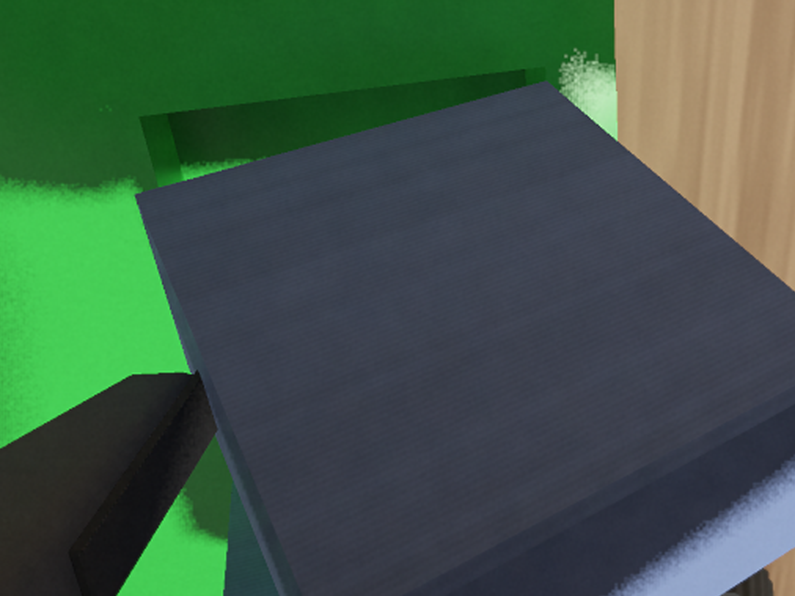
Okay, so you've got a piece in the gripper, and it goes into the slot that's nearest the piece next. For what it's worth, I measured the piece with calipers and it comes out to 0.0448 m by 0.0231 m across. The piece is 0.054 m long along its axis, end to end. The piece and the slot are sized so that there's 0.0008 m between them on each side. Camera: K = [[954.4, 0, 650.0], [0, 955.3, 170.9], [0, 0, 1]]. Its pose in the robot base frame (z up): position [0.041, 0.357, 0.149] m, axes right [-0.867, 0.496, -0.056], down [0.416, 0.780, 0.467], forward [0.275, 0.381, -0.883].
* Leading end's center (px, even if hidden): (372, 213)
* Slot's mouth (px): (368, 182)
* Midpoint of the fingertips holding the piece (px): (521, 380)
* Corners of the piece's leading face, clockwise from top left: (144, 194), (536, 85), (539, 228), (193, 353)
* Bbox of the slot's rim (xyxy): [138, 66, 555, 298]
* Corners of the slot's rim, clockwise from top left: (138, 116), (545, 66), (555, 235), (189, 298)
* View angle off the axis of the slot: 27 degrees
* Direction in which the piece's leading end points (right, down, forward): [-0.57, -0.48, 0.66]
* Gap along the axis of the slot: 1.13 cm
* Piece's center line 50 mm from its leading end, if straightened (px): (418, 557)
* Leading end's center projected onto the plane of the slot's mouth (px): (366, 170)
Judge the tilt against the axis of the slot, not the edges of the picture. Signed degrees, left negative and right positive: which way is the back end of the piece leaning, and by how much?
+17°
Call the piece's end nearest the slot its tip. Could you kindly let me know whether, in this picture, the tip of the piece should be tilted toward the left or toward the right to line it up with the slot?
The tip should be tilted toward the right.
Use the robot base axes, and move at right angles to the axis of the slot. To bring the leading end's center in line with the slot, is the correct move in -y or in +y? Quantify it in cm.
+y, 0.15 cm
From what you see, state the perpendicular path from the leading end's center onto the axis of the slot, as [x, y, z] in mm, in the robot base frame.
[0.8, 1.5, 0.0]
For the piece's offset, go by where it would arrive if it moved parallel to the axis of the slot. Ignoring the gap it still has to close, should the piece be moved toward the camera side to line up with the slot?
No
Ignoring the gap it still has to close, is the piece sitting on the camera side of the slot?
Yes
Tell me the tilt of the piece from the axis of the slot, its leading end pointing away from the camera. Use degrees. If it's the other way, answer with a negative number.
-7
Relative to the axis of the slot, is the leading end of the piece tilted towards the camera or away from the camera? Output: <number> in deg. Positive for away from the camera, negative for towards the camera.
-7
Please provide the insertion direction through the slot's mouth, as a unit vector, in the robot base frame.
[0.32, -0.18, -0.93]
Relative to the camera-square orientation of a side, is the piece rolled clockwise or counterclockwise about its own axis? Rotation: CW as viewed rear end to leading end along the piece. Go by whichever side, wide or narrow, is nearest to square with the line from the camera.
Clockwise
